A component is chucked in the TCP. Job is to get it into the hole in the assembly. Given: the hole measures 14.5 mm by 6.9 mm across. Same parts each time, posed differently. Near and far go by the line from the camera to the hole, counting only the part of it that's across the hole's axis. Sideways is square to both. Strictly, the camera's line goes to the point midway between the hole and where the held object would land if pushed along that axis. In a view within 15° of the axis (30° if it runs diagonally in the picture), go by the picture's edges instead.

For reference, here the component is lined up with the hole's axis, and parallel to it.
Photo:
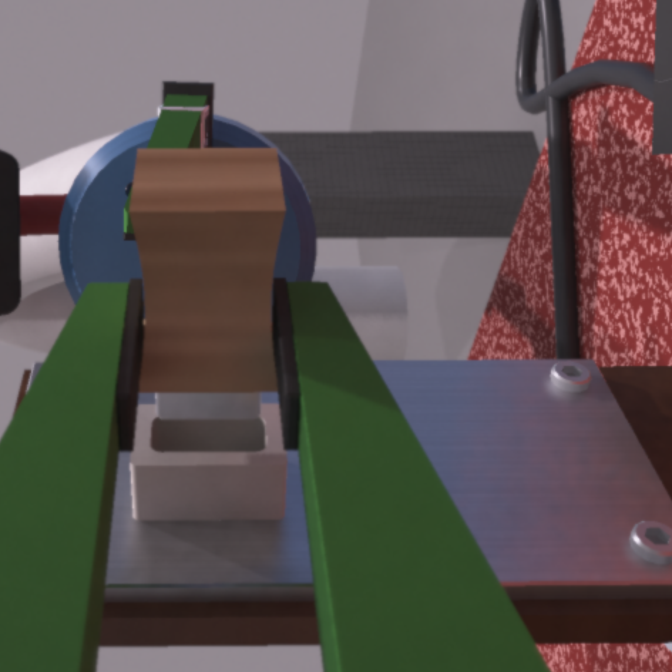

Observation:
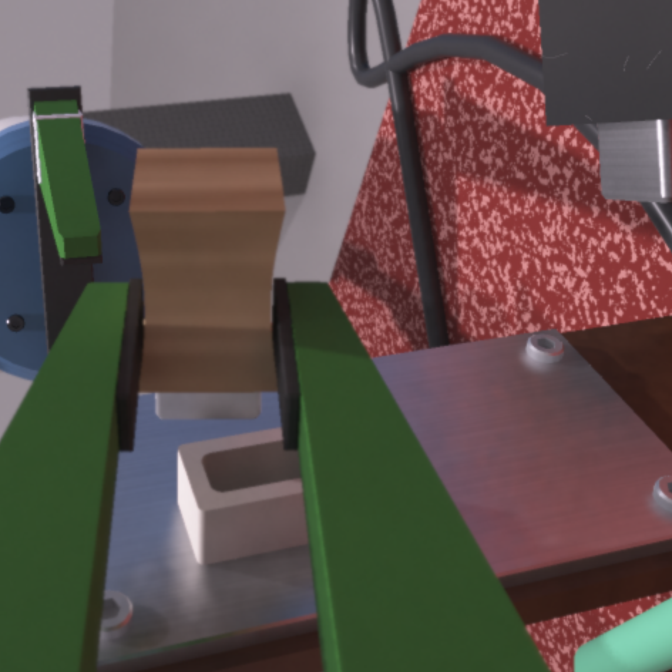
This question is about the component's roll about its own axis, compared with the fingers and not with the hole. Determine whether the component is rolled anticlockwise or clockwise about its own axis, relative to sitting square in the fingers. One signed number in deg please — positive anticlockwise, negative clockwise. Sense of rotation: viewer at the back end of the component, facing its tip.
0
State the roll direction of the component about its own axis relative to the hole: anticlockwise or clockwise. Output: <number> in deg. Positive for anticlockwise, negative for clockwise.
-15
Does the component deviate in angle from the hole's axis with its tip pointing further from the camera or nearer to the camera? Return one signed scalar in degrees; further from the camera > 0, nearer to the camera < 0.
-1
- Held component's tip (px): [208, 406]
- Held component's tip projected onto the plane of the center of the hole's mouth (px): [207, 440]

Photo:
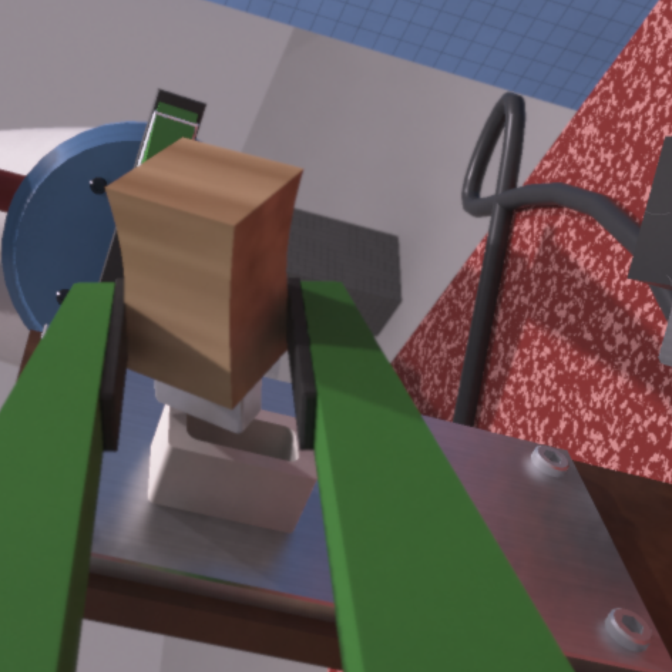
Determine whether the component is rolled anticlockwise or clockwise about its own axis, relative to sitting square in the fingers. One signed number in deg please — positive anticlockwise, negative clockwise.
-32
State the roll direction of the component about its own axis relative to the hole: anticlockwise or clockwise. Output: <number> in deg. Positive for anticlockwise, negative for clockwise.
-32
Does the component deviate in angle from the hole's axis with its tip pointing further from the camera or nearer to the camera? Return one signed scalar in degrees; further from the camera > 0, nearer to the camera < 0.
6
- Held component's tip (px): [207, 406]
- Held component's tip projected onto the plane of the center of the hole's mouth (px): [201, 422]

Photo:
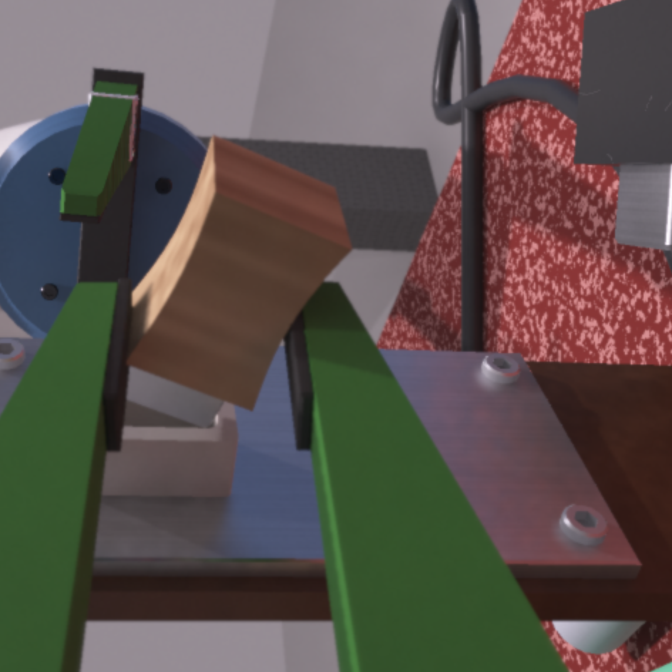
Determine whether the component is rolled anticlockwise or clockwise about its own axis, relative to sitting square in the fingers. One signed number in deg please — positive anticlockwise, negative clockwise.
0
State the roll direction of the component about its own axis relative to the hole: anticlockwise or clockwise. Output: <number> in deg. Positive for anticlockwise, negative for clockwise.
-4
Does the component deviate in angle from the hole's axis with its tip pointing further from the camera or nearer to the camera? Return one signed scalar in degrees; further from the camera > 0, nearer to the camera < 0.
-2
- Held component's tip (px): [162, 399]
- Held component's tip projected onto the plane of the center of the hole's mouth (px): [160, 418]

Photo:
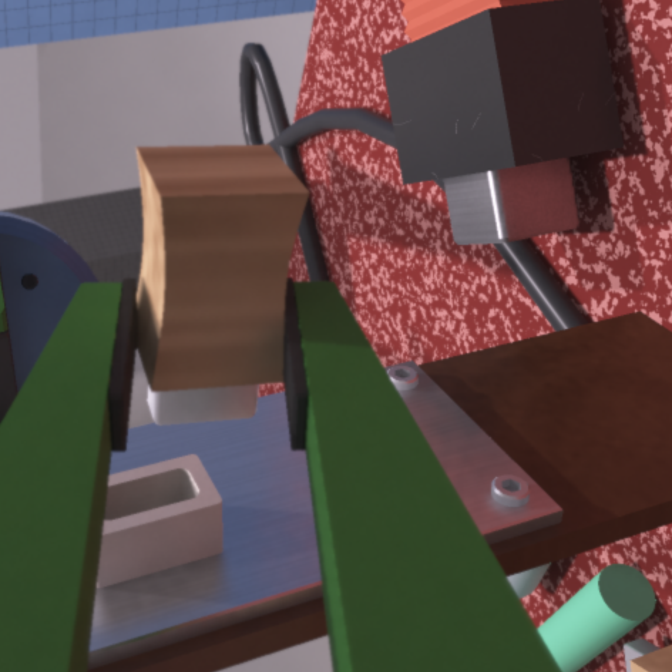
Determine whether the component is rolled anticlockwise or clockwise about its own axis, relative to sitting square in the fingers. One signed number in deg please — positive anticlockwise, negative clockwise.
13
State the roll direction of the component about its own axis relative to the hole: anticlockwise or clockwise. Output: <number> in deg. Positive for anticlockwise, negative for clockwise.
-7
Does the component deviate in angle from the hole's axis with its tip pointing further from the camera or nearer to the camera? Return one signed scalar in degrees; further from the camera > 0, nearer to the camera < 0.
-2
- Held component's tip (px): [201, 410]
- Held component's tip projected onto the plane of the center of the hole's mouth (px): [206, 541]

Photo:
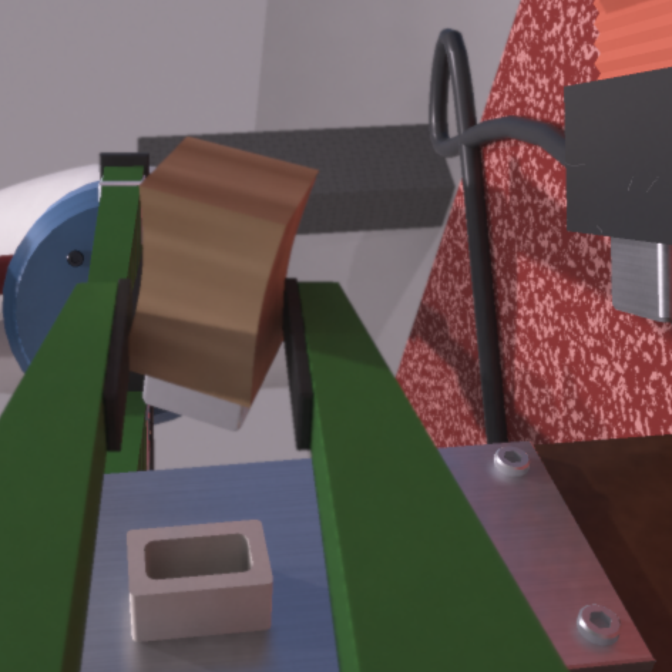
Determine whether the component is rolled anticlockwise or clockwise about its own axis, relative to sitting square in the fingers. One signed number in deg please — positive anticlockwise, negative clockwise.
-19
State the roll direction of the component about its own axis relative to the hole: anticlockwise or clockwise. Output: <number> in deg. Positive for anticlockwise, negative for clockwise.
-25
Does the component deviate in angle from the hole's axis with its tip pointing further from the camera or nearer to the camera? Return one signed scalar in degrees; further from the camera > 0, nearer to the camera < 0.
-1
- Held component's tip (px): [196, 406]
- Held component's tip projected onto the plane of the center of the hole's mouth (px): [198, 556]

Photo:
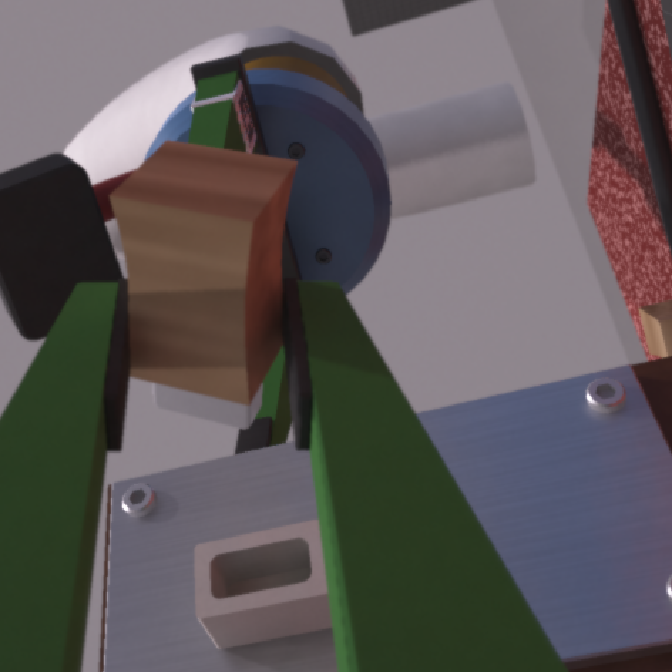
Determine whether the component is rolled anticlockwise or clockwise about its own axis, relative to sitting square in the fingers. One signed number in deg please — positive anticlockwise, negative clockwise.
-21
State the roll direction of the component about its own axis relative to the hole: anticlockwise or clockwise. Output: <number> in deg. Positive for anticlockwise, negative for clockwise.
-22
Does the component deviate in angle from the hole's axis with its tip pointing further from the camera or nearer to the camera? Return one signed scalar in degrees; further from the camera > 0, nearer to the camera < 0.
-4
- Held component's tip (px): [207, 406]
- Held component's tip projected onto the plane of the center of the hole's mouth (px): [273, 534]

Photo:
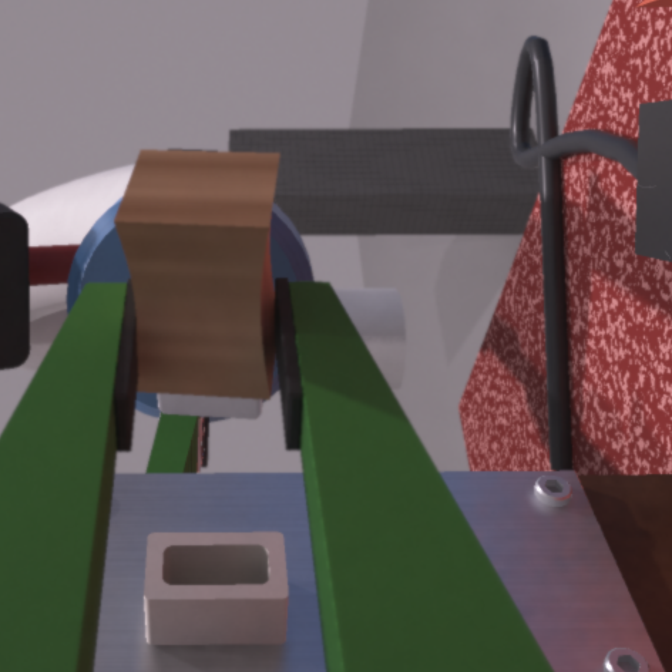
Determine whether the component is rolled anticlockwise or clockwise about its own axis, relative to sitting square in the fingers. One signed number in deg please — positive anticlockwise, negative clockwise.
-8
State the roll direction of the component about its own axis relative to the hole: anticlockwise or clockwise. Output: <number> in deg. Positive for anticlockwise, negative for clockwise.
-8
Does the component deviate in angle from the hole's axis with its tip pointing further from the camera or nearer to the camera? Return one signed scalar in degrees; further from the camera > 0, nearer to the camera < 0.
3
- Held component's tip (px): [211, 402]
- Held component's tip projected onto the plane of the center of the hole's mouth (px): [212, 552]
